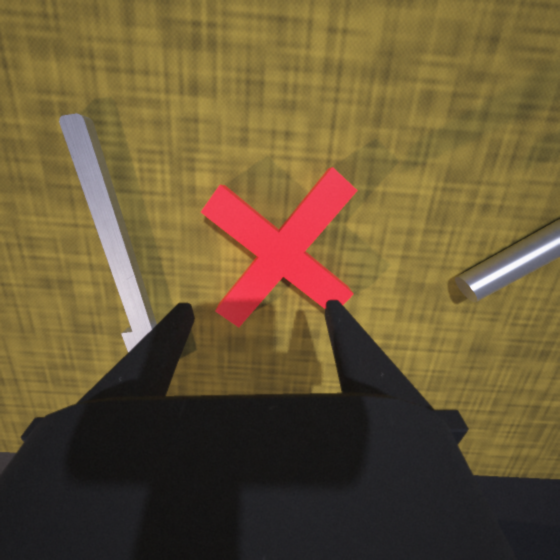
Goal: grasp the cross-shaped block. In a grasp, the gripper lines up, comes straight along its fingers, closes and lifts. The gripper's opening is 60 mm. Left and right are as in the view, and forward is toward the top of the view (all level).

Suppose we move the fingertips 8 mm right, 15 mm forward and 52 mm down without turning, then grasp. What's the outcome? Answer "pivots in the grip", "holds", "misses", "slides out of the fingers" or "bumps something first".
holds
